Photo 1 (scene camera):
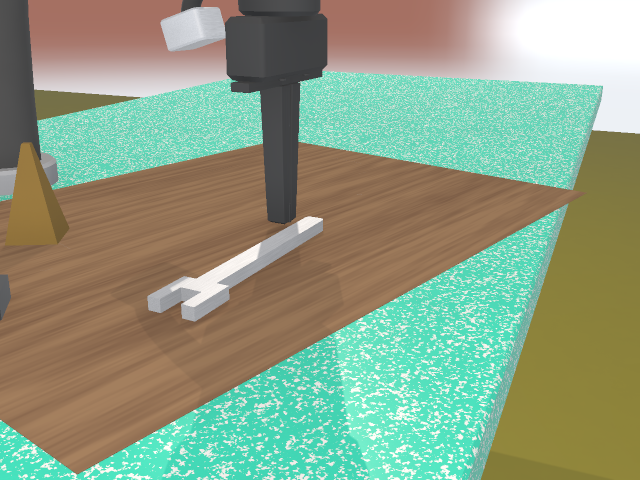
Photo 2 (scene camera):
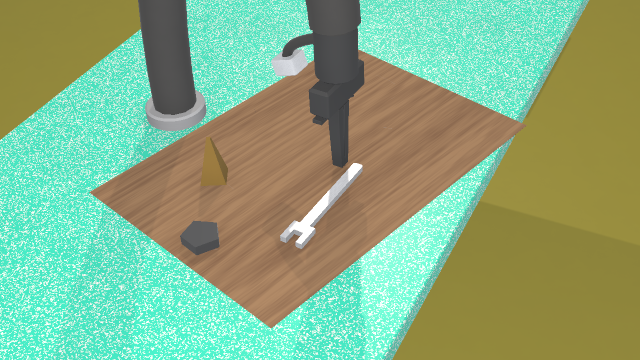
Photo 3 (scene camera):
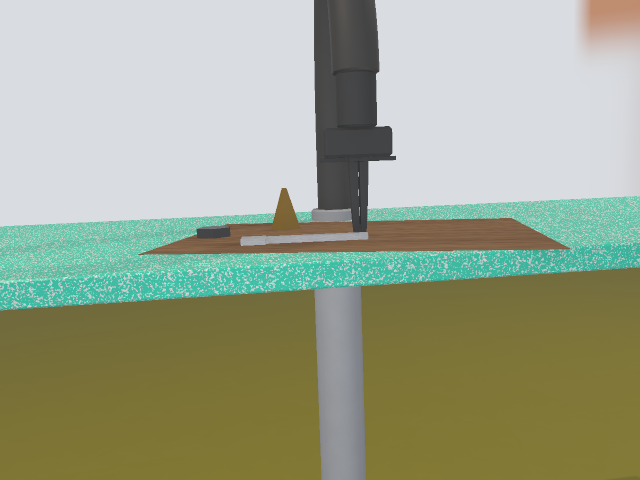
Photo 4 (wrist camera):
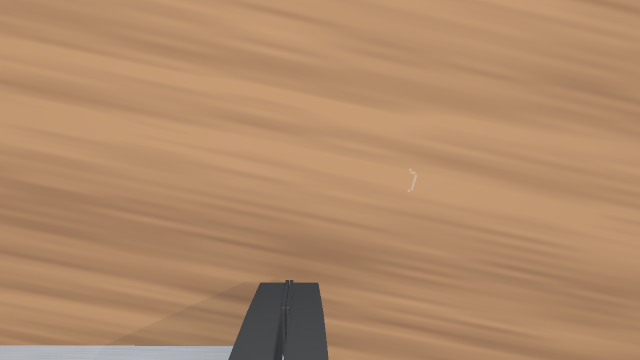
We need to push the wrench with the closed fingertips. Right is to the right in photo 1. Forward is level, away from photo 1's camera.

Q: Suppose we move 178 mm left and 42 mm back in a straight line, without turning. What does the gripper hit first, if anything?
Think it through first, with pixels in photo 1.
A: Path of the gripper's tip: (281, 220) to (21, 237)
Height above the table: 4 mm to 4 mm
After 148 mm, a finger hits the pyramid at (56, 233).
Answer: The pyramid
